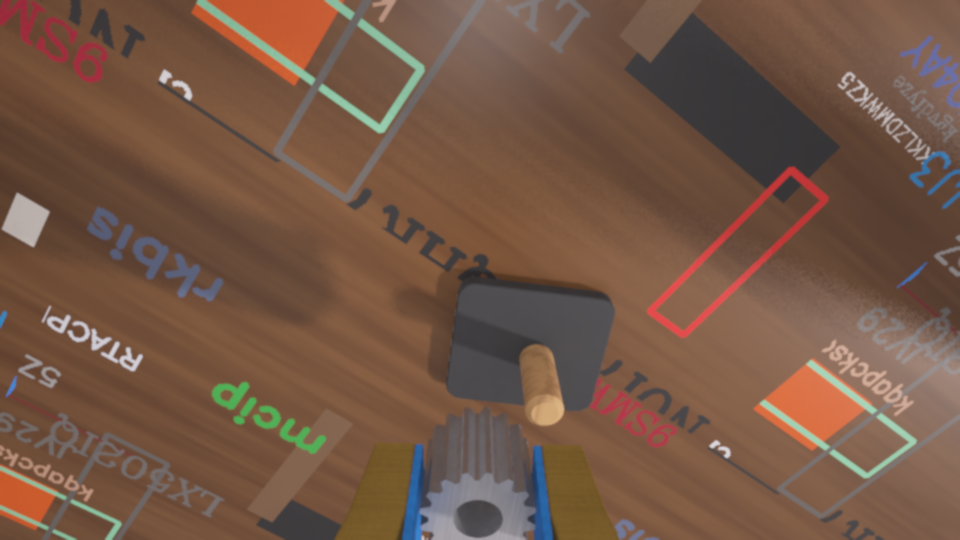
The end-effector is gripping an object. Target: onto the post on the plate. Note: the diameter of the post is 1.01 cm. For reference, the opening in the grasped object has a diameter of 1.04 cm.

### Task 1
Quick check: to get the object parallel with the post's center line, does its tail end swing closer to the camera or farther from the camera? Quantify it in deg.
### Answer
2° farther
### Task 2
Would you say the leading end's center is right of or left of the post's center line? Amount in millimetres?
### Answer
17.5 mm left
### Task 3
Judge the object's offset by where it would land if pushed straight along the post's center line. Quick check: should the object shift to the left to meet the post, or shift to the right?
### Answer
It should shift to the right.
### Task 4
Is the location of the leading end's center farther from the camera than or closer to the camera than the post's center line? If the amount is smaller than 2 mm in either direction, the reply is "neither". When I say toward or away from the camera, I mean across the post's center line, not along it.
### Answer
neither
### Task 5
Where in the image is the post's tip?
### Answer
[545, 414]
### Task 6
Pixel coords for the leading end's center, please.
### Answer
[477, 448]
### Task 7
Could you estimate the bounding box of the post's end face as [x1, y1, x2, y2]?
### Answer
[531, 402, 558, 424]
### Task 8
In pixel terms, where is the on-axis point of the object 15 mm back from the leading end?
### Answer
[477, 493]
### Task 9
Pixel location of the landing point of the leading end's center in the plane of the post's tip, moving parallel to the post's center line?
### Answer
[477, 420]
